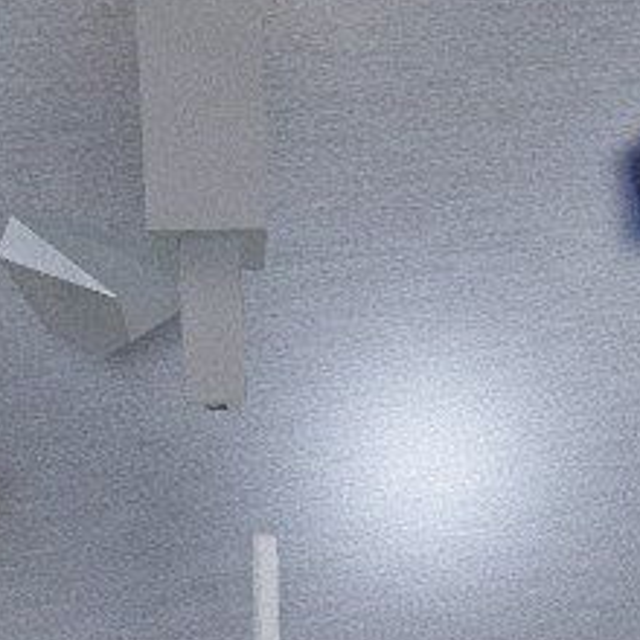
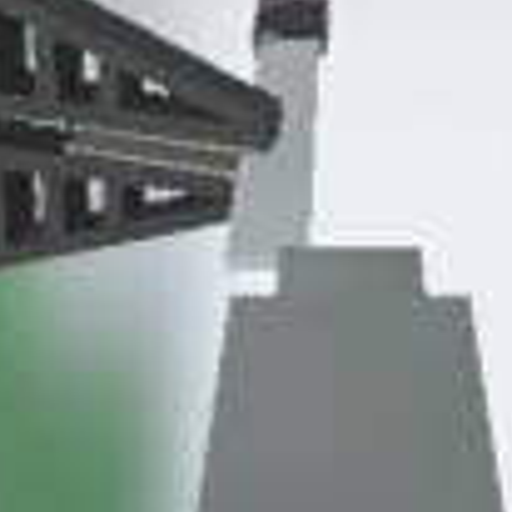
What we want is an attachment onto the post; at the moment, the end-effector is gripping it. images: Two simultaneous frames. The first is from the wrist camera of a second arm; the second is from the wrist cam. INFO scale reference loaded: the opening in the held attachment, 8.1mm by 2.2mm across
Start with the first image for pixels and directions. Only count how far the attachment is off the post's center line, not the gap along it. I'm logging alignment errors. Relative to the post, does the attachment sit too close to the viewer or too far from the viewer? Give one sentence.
It sits too far from the viewer.
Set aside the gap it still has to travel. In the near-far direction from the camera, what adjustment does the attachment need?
Move it nearer the camera.
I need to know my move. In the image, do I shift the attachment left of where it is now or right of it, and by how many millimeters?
Right of it, 4.2 mm
